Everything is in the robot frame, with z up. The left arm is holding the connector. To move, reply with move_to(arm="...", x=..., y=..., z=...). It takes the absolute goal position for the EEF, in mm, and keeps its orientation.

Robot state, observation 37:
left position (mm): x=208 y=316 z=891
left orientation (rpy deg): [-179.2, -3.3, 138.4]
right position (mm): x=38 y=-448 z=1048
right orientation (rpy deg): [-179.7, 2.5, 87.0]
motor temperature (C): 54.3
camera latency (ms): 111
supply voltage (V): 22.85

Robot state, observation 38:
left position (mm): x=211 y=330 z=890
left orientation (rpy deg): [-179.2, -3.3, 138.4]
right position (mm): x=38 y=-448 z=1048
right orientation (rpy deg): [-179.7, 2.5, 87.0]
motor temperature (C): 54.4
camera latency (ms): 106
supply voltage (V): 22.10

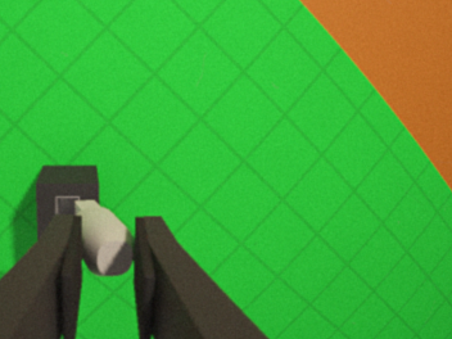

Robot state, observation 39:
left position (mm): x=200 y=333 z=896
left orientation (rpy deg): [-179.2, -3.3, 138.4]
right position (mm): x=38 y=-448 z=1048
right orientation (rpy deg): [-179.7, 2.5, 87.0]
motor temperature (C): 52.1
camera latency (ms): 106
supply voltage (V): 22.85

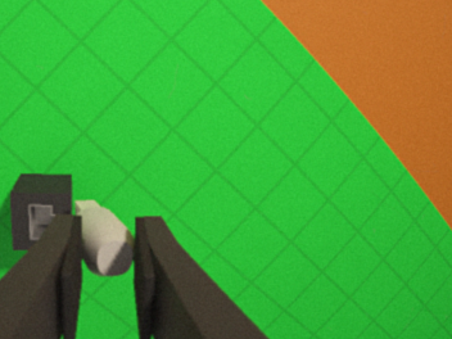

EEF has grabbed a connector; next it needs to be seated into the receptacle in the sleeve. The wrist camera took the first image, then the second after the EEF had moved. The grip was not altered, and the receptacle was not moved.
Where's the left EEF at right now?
x=200 y=333 z=896
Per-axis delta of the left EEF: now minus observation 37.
x=-8 y=17 z=5
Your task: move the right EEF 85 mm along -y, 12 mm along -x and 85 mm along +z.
move_to(arm="right", x=26, y=-533, z=1133)
